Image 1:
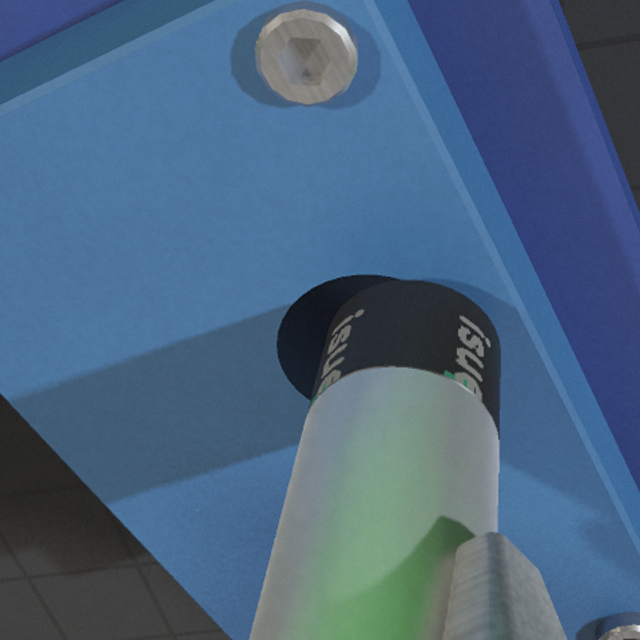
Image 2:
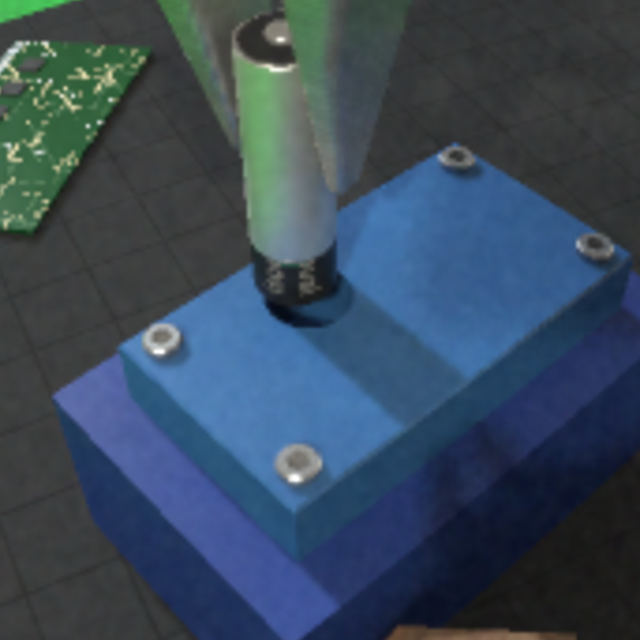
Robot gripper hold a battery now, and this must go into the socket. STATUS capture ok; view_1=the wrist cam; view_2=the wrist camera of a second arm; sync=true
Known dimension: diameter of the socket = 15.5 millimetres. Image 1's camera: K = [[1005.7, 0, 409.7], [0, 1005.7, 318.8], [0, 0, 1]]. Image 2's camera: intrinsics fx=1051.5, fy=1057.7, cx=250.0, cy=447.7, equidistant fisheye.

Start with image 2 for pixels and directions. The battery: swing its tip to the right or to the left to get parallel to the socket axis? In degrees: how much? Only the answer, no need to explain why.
0 degrees
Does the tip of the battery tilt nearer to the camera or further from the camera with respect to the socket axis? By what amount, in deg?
further, 5 degrees
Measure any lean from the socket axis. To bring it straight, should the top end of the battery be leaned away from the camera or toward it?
Lean it 5 degrees away from the camera.
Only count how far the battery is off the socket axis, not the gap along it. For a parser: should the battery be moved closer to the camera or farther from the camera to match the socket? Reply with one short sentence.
It should be moved closer to the camera.
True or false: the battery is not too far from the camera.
False
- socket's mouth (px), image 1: [368, 350]
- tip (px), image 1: [413, 349]
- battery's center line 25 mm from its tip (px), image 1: [380, 595]
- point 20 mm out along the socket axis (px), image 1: [358, 533]
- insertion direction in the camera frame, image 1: [0.00, -0.60, 0.80]
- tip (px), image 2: [295, 276]
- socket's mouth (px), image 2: [308, 295]
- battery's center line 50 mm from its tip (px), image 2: [283, 36]
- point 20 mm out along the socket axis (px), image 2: [305, 205]
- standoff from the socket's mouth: 2 mm
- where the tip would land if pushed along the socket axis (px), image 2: [295, 282]
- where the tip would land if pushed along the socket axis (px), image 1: [413, 338]
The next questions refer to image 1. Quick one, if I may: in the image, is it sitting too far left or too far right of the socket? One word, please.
right
